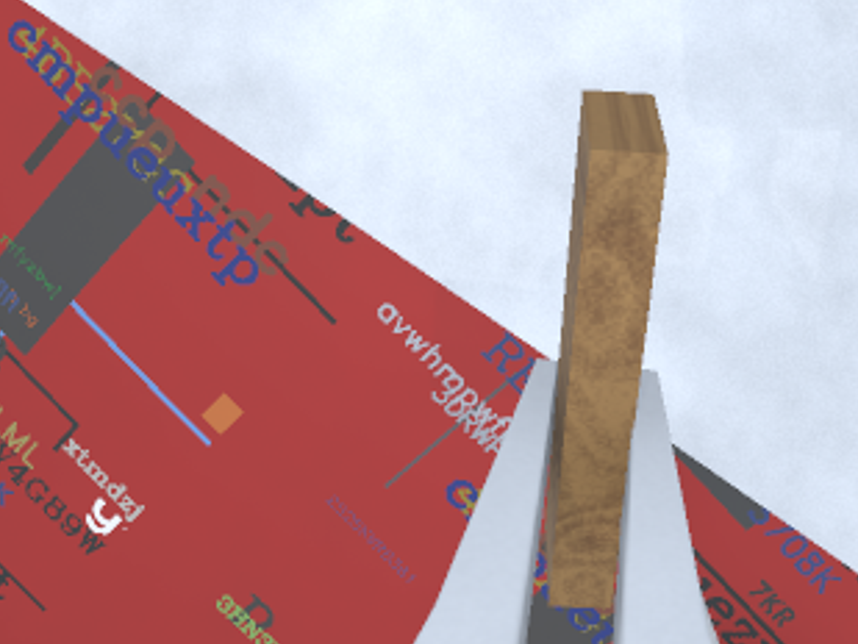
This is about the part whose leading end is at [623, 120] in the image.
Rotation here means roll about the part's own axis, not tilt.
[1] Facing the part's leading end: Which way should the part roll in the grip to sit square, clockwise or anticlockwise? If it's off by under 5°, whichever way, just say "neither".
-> clockwise

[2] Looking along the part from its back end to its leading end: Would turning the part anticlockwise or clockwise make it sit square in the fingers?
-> anticlockwise
